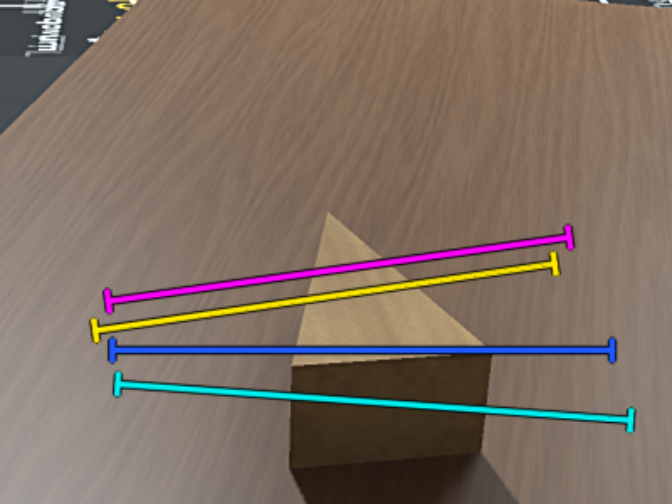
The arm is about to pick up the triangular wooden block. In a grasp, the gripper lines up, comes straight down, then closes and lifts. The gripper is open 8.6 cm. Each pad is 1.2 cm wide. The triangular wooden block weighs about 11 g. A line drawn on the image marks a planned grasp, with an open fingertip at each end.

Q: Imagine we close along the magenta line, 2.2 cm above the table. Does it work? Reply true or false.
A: false
